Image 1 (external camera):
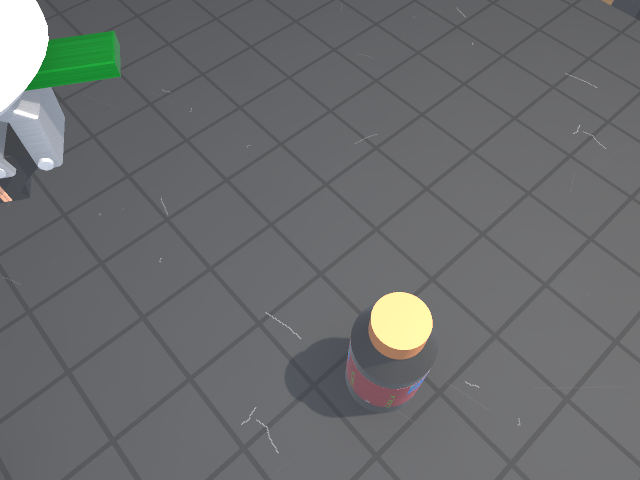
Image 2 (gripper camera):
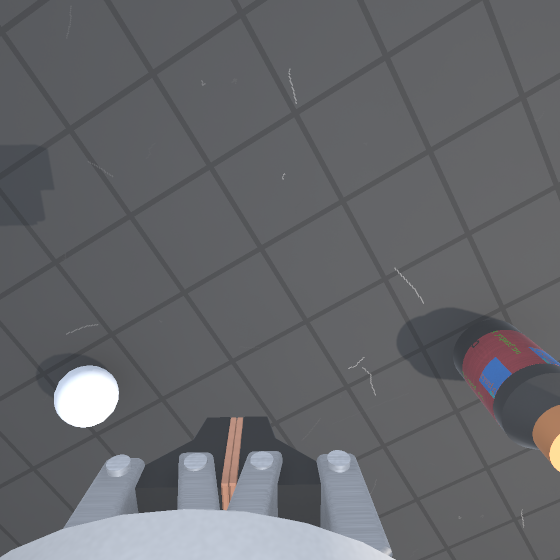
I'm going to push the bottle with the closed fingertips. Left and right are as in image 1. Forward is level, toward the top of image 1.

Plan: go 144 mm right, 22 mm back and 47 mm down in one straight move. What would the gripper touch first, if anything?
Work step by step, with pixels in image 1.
Path of the gripper's tip: (10, 180) to (393, 289)
Height above the table: 159 mm to 112 mm
Nothing is in the way.
Answer: Nothing
